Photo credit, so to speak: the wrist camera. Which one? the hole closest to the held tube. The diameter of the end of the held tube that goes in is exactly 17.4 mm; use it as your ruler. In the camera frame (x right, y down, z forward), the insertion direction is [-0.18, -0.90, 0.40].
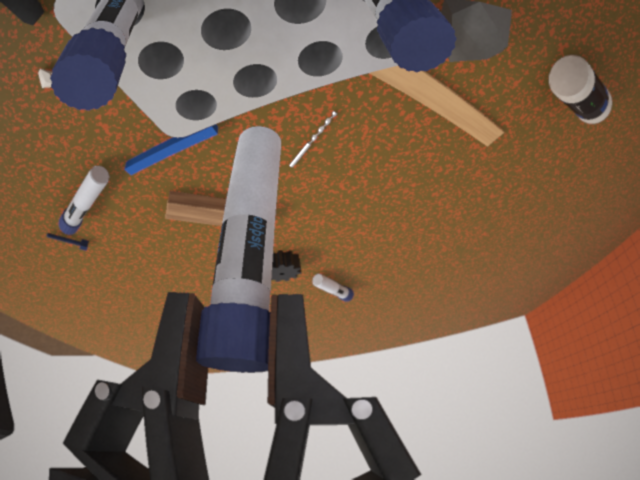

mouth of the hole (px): (255, 81)
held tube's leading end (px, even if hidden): (260, 141)
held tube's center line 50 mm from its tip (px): (245, 246)
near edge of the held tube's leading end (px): (259, 126)
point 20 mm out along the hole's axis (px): (257, 109)
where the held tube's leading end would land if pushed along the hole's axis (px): (254, 84)
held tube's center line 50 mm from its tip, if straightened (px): (273, 254)

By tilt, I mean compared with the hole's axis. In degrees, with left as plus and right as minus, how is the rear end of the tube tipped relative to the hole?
+10°

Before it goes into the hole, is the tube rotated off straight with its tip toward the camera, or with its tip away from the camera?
It's rotated with its tip away from the camera.

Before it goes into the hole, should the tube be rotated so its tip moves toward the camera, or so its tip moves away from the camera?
It should be rotated so its tip moves toward the camera.
